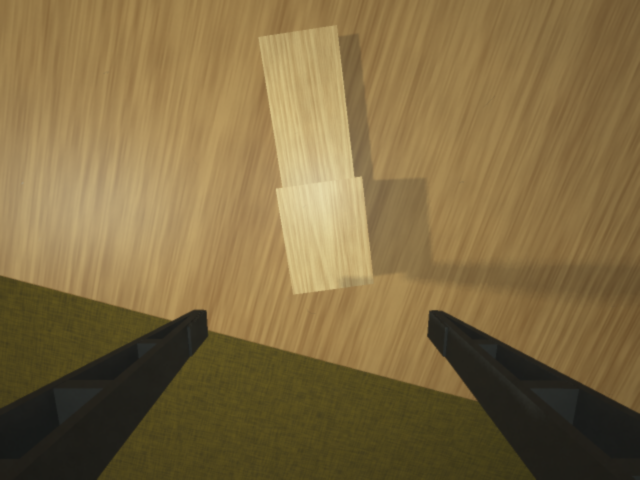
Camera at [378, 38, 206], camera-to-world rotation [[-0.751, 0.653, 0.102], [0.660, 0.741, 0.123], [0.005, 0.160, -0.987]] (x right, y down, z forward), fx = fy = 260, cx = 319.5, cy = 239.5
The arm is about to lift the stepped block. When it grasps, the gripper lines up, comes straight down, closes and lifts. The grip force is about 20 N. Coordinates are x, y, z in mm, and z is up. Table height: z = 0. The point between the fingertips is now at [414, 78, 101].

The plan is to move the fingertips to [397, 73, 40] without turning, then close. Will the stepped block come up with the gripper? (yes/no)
yes

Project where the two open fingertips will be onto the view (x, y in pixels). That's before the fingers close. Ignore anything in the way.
[258, 257] and [403, 257]

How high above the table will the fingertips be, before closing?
40 mm

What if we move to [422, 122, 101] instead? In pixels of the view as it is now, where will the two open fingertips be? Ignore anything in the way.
[263, 402] and [471, 402]

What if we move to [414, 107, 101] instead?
[254, 368] and [467, 368]

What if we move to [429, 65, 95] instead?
[168, 318] and [378, 318]

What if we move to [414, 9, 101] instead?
[84, 201] and [322, 202]

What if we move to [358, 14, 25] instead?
[245, 149] and [387, 150]

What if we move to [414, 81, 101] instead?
[211, 327] and [431, 327]

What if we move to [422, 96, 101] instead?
[221, 362] and [435, 363]

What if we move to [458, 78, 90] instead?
[153, 368] and [347, 368]
